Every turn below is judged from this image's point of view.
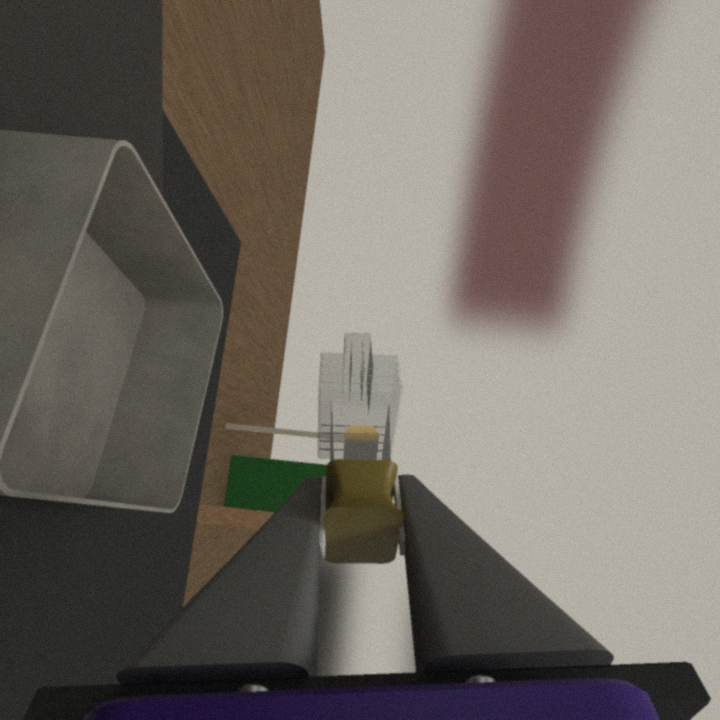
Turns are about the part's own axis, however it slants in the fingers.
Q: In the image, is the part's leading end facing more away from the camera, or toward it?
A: away
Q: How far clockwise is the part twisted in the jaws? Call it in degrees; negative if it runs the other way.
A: 5
